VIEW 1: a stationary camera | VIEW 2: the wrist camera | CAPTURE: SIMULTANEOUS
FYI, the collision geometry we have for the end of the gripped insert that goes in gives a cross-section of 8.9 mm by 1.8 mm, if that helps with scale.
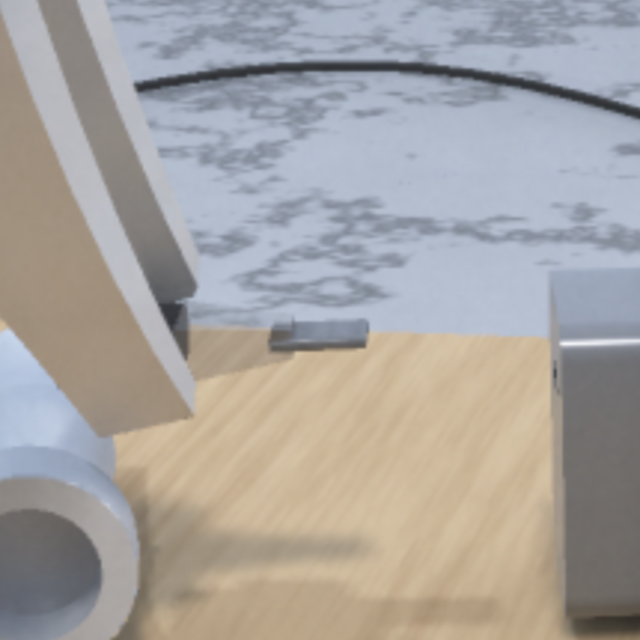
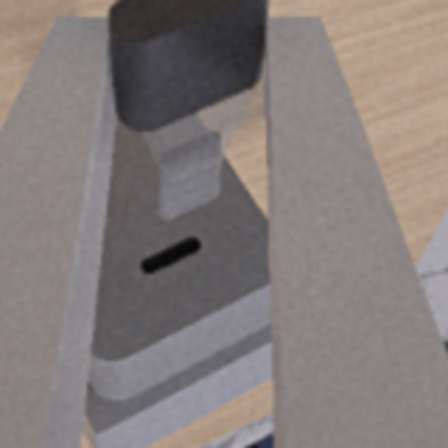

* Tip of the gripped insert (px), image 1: (367, 333)
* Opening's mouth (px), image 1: (555, 375)
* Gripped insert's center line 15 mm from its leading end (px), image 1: (254, 338)
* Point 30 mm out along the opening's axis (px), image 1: (332, 383)
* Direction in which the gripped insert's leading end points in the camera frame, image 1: [1.00, -0.05, 0.03]
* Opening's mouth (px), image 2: (170, 255)
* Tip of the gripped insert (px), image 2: (189, 204)
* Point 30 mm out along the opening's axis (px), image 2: (165, 145)
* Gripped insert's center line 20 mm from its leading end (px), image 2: (189, 112)
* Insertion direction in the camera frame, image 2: [-0.03, 0.62, 0.79]
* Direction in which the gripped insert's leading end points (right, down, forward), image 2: [-0.04, 0.65, 0.76]
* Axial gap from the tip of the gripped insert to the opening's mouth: 25.1 mm
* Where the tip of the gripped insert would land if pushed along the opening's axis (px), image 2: (191, 292)
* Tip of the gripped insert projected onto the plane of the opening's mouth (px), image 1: (554, 327)

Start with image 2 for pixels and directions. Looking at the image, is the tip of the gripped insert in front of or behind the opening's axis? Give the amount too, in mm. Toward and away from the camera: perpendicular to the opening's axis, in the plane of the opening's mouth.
6.3 mm in front

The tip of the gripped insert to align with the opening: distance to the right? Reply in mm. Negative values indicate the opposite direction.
-2.8

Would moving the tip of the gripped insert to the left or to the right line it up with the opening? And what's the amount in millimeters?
2.8 mm left

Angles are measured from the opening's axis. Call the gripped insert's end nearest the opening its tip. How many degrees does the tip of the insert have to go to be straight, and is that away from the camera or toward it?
2.1°, away from the camera

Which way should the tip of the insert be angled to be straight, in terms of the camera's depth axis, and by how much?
Away from the camera, 2.1°

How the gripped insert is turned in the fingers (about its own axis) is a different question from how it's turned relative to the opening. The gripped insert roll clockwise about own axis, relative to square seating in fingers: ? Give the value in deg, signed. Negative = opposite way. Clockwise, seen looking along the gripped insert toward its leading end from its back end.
-29.8

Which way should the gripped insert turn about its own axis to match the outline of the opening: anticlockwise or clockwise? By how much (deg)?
0.2 degrees anticlockwise

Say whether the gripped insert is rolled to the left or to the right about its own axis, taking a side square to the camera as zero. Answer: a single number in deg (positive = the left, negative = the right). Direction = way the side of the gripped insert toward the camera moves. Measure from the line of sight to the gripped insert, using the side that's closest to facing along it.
-28.7

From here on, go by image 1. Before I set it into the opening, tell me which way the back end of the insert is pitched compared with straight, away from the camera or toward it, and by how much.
Away from the camera by 2.3°

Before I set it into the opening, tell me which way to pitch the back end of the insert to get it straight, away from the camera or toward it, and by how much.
Toward the camera by 2.3°
